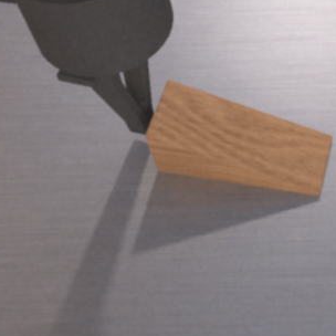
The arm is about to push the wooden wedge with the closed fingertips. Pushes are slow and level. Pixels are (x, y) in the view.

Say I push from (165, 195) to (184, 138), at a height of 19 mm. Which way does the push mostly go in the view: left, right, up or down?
up

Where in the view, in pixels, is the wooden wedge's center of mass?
(220, 139)

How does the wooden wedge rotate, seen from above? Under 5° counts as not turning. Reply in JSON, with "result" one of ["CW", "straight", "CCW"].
{"result": "CW"}
